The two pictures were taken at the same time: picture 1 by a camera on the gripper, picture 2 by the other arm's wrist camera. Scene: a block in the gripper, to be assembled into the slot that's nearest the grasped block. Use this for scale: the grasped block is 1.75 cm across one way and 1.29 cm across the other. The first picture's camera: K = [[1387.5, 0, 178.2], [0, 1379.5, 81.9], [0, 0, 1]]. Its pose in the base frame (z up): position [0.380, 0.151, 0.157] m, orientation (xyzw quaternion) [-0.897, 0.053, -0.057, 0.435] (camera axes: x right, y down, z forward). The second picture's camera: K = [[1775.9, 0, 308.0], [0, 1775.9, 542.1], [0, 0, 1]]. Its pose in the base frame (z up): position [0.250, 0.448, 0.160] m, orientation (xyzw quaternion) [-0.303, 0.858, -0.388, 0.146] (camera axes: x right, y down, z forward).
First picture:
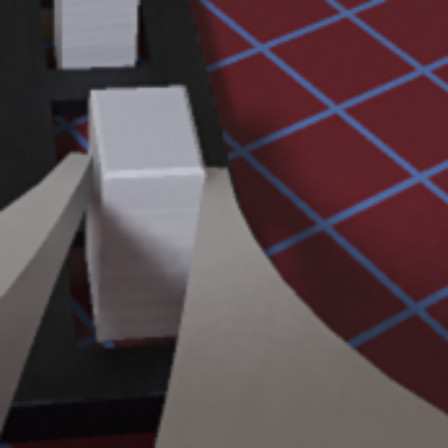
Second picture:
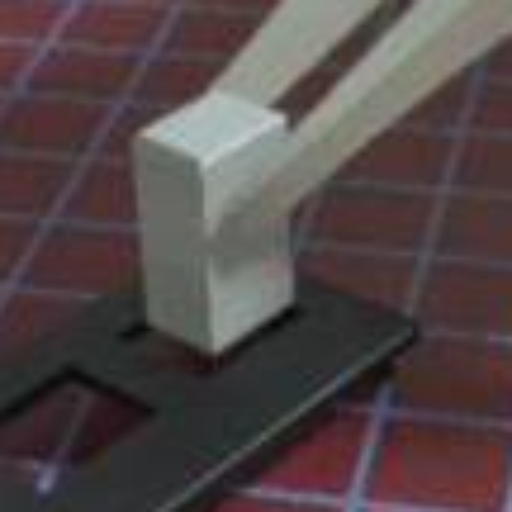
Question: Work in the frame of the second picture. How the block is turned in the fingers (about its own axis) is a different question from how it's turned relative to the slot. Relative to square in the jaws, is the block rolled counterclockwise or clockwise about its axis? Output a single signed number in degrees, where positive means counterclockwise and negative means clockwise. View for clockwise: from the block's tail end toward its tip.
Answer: 13
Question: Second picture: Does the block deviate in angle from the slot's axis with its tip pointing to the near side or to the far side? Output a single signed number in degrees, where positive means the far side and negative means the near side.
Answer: 0
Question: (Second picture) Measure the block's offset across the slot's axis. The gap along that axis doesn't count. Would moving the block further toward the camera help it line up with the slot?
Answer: Yes
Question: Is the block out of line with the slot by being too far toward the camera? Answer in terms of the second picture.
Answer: No
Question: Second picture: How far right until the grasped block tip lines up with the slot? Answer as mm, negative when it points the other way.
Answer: -1
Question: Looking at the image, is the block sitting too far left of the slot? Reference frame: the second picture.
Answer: No
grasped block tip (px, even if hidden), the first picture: (136, 294)
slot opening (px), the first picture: (134, 284)
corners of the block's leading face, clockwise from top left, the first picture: (90, 256), (169, 251), (184, 334), (101, 340)
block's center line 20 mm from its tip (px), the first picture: (142, 192)
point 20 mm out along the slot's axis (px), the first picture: (139, 181)
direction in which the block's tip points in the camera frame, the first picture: [-0.06, 0.78, 0.62]
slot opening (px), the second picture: (211, 323)
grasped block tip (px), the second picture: (220, 316)
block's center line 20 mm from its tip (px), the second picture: (213, 197)
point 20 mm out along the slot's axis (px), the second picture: (203, 205)
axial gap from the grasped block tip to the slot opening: 0 mm
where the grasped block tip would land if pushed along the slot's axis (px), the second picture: (220, 317)
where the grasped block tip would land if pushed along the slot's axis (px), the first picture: (136, 295)
